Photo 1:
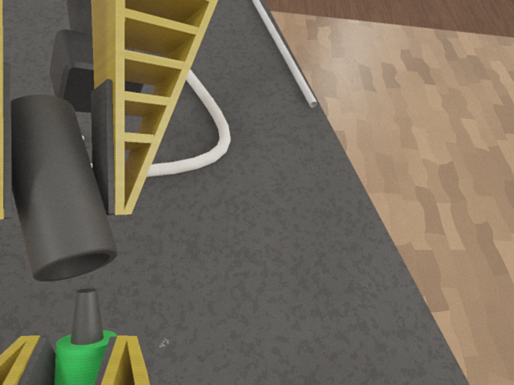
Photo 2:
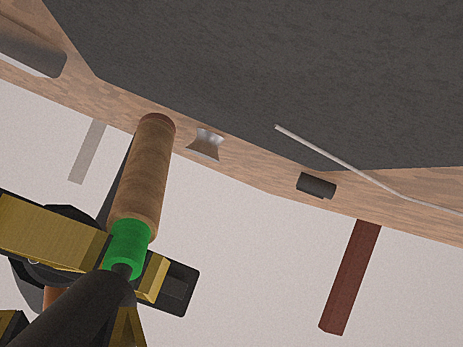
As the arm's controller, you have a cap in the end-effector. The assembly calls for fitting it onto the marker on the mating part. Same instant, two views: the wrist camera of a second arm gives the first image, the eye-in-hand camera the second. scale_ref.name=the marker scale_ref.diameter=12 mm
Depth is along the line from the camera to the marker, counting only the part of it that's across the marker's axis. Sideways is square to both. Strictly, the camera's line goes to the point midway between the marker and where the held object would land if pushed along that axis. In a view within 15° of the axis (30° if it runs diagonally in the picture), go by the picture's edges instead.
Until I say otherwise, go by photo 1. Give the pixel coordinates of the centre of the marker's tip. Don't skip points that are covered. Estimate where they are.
(87, 290)

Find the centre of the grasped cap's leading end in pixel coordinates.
(77, 266)

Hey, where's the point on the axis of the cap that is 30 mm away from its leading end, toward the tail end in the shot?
(43, 140)

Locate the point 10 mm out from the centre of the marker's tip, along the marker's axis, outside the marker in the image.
(86, 238)

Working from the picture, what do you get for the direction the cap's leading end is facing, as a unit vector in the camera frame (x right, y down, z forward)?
[0.38, 0.88, -0.29]

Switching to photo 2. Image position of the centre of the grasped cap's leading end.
(105, 299)

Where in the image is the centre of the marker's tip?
(114, 299)

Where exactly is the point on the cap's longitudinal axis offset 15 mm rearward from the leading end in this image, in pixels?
(72, 338)

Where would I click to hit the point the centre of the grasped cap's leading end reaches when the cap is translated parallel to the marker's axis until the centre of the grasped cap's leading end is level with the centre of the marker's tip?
(108, 286)

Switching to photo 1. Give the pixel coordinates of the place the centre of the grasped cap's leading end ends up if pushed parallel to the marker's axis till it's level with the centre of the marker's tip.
(77, 285)

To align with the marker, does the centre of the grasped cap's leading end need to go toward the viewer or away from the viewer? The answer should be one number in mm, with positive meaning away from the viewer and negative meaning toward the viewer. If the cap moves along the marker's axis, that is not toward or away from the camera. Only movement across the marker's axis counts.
-6

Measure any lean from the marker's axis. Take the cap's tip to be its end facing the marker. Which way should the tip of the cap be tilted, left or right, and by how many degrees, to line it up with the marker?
Left, 13.4 degrees

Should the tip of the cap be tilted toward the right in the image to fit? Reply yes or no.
no

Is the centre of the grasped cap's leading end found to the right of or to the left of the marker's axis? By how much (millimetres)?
left, 2 mm

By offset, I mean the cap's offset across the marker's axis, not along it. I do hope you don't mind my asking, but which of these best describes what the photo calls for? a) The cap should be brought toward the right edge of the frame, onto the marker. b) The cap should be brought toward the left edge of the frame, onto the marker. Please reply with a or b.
a

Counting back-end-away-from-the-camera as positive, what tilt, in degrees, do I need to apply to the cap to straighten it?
-25.1 degrees

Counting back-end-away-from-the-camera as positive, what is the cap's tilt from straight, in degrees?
25.1 degrees

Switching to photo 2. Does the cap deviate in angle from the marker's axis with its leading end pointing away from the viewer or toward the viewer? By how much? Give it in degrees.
away, 23.8°

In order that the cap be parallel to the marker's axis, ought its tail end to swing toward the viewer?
no
